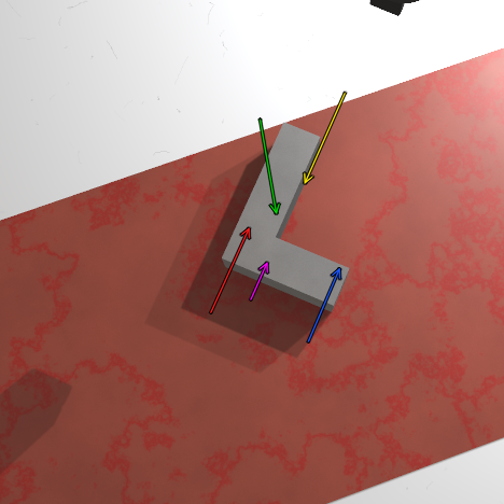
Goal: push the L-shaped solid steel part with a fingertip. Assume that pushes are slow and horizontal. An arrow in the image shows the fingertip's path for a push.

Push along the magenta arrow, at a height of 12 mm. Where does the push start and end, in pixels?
From (250, 299) to (267, 263)

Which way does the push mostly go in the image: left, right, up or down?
up

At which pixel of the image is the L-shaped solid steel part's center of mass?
(283, 227)

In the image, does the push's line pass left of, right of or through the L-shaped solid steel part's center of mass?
Through it

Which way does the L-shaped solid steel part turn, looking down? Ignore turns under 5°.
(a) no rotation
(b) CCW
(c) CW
a
